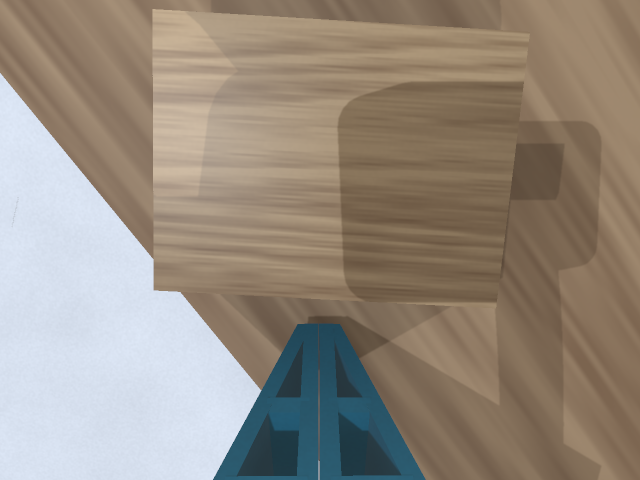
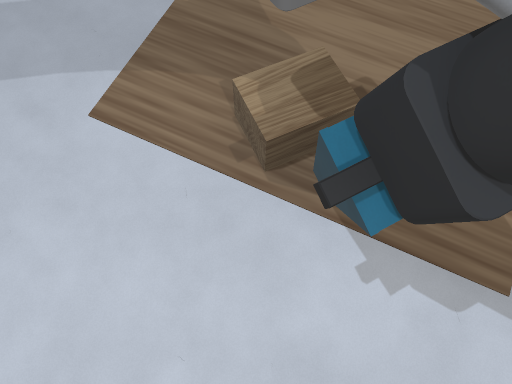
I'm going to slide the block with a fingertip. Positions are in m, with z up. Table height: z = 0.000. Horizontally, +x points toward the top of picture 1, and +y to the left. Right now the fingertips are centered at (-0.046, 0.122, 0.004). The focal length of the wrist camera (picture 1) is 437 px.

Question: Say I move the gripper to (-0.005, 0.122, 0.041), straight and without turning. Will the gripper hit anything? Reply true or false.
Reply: true
